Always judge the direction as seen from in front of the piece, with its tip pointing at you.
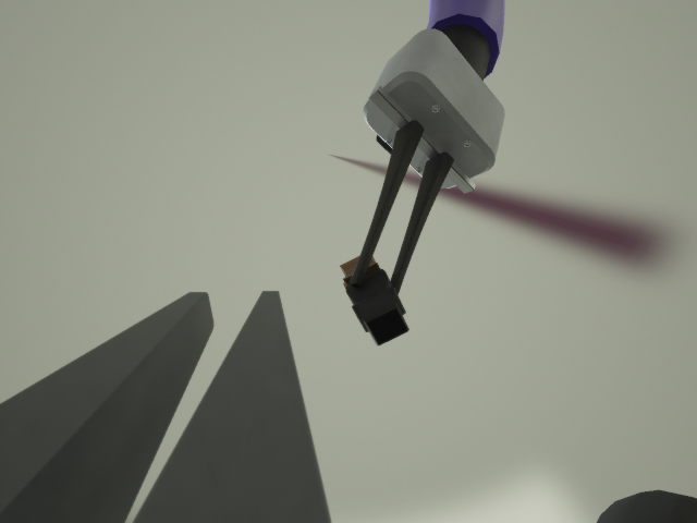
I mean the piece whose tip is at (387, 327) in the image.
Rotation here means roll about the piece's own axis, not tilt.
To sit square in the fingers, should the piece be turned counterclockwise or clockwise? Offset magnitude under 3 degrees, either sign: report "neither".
counterclockwise
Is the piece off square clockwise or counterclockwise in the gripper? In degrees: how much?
clockwise, 24 degrees
